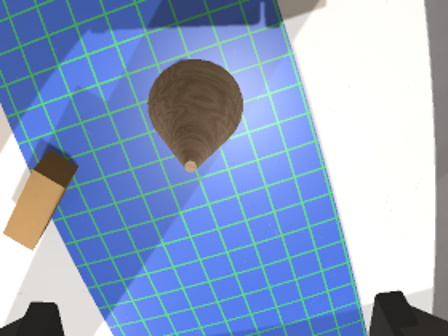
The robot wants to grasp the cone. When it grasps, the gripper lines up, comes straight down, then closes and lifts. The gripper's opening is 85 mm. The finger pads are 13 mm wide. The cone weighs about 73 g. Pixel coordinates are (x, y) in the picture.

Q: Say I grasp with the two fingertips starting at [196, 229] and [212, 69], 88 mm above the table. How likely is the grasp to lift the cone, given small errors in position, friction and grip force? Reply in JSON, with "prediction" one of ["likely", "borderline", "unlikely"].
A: {"prediction": "likely"}
